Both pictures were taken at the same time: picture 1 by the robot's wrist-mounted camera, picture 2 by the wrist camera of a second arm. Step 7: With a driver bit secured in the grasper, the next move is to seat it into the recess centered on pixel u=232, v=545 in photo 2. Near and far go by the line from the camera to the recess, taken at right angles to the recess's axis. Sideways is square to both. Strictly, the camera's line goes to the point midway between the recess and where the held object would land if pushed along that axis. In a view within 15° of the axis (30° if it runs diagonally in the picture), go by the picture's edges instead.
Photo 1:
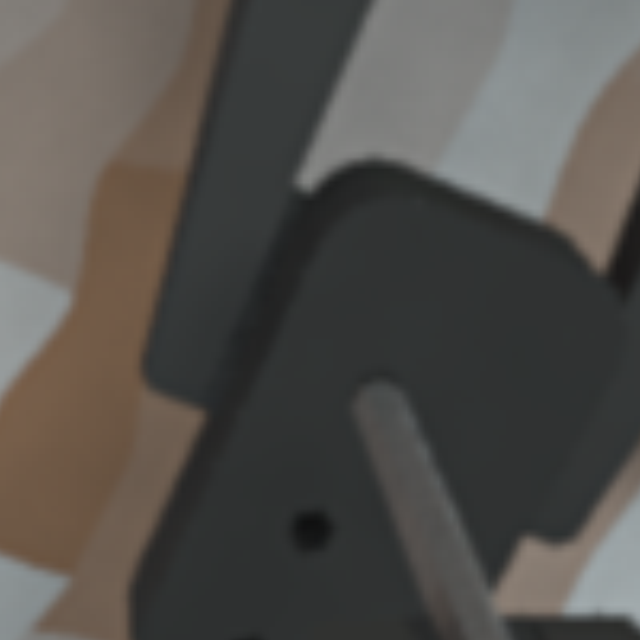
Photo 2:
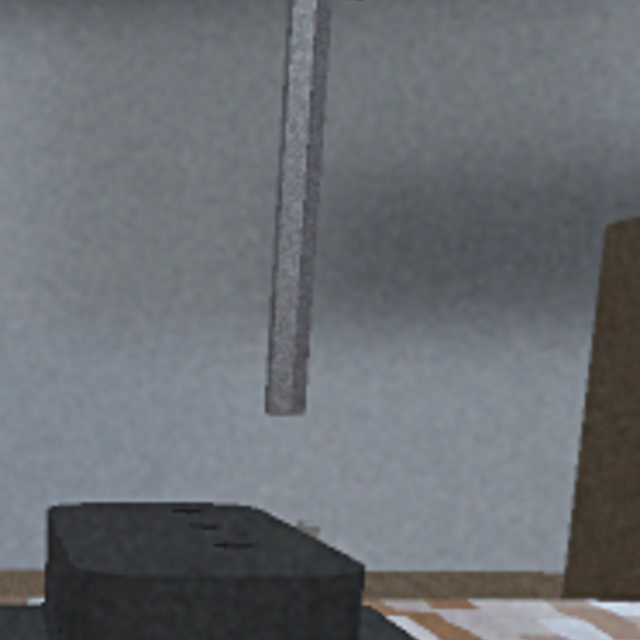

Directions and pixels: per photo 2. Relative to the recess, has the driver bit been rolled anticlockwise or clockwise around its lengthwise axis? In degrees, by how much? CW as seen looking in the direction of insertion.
Can't tell exactly from this view: somewhere between 26° clockwise and 5° anticlockwise. A closer look or another angle would help.
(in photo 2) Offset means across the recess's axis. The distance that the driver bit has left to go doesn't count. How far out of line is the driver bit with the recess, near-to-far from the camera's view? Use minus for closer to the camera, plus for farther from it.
-2.7 mm
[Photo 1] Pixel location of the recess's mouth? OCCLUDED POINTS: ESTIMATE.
(377, 397)
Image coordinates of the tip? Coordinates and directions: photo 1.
(377, 402)
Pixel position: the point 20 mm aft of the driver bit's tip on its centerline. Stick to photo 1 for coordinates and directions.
(410, 482)
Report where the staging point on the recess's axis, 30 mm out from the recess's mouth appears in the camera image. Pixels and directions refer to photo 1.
(424, 512)
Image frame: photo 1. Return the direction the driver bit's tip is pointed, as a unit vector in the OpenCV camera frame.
[0.00, -0.47, 0.88]
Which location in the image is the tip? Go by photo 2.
(284, 414)
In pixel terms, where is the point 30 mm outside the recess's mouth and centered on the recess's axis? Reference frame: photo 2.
(246, 292)
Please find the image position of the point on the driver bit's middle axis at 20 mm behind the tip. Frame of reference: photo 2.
(295, 234)
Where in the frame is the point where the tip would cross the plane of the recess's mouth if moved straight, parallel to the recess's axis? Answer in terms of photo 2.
(275, 550)
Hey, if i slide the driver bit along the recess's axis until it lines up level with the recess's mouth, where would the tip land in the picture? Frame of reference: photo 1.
(355, 347)
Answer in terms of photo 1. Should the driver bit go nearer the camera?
No
